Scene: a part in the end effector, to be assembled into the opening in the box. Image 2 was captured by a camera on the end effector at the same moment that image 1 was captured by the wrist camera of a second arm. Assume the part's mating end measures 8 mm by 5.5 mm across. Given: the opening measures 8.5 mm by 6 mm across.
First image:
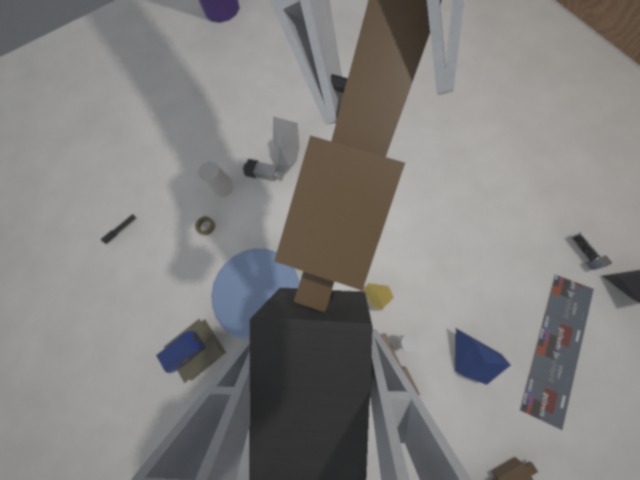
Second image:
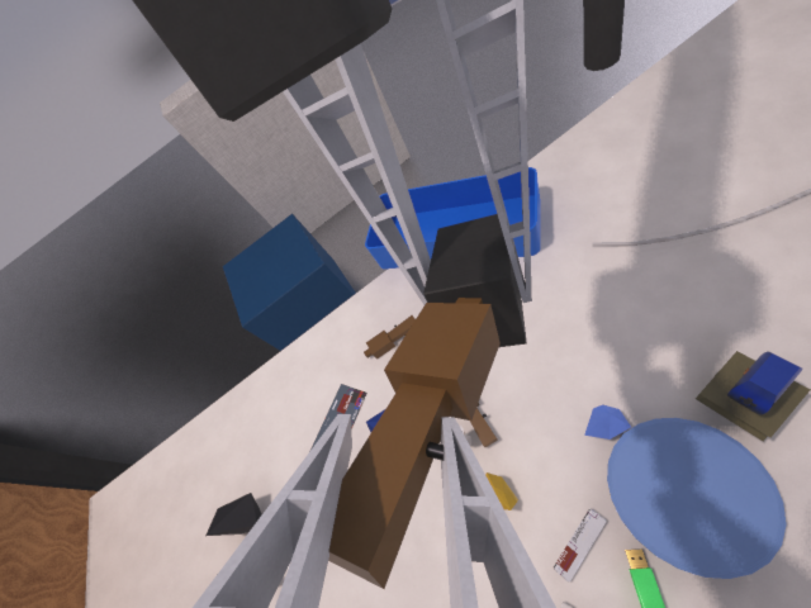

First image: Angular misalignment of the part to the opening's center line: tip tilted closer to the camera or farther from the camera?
farther
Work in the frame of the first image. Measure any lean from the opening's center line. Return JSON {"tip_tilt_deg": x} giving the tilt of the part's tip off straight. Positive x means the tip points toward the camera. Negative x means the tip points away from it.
{"tip_tilt_deg": -3}
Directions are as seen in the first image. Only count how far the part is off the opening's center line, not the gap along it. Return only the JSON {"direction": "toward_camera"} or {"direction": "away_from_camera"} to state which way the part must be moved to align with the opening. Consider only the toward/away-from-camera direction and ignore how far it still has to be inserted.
{"direction": "away_from_camera"}
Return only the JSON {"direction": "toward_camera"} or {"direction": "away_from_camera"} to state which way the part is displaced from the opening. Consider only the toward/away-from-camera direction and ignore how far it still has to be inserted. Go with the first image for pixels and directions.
{"direction": "toward_camera"}
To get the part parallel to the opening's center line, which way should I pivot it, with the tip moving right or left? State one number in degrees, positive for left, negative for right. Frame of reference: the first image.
-15
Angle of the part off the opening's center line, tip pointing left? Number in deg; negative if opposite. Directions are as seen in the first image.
+15
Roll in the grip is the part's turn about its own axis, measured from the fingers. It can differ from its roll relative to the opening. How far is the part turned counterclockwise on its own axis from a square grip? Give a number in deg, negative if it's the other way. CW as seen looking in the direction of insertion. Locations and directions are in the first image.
+20
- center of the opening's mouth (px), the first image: (318, 294)
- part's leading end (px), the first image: (311, 303)
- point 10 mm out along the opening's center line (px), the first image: (319, 262)
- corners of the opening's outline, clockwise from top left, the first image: (306, 291), (333, 292), (332, 298), (303, 296)
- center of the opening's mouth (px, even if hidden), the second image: (482, 336)
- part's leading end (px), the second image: (471, 304)
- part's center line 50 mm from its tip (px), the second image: (406, 436)
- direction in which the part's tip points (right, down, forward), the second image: [0.42, -0.61, 0.67]
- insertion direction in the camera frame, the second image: [0.17, -0.61, 0.77]
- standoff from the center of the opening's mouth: 2.2 mm
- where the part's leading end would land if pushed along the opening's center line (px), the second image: (472, 300)
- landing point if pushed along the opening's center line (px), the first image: (310, 311)
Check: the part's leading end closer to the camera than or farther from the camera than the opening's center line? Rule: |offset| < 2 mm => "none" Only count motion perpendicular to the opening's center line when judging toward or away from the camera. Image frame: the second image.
closer
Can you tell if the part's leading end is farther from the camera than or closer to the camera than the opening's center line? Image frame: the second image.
closer
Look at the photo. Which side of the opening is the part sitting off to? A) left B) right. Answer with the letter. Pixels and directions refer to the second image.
A
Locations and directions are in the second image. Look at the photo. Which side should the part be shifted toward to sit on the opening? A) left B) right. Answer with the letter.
B
